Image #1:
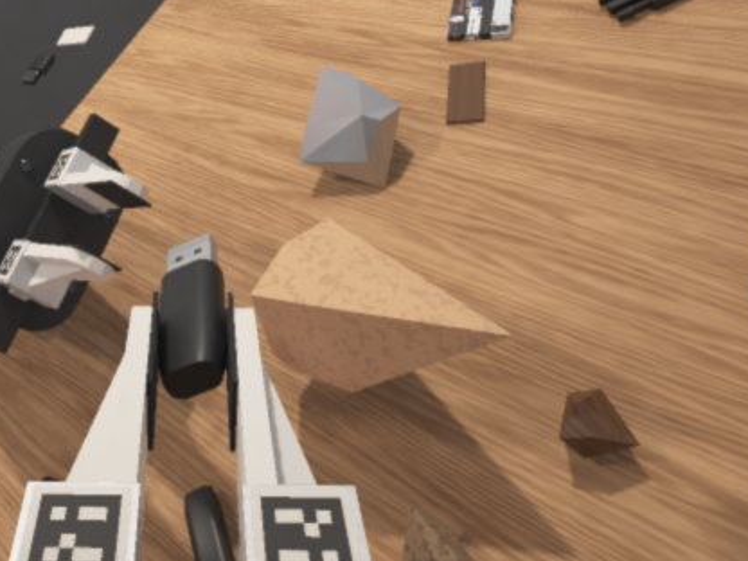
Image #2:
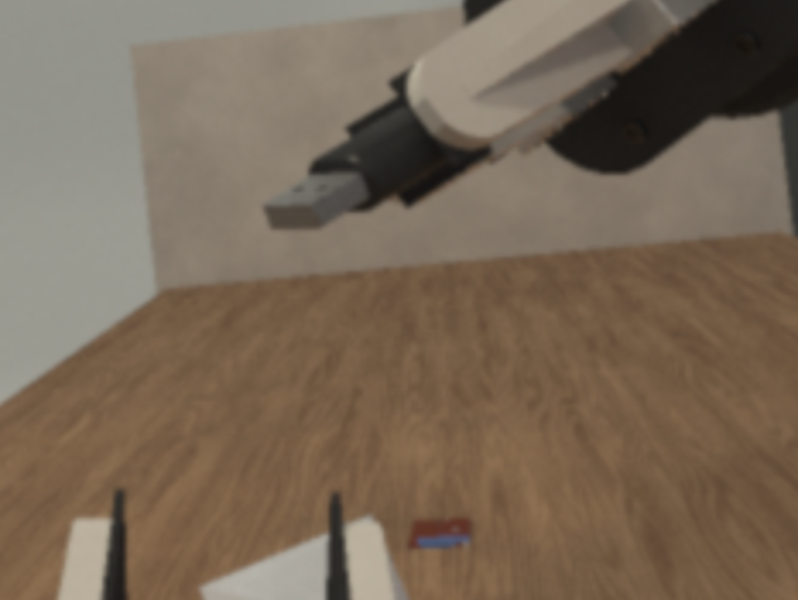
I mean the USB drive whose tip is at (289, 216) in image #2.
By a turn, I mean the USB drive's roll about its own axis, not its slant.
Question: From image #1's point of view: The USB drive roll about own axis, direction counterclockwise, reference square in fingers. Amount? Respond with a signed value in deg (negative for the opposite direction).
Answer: 28
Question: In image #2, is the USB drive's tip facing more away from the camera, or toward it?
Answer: toward
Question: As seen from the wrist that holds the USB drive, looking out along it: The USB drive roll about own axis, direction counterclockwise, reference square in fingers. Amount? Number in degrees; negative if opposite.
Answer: 28
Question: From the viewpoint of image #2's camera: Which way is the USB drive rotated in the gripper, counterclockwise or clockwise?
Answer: clockwise
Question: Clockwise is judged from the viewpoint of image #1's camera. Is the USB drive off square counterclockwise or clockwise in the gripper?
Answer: counterclockwise
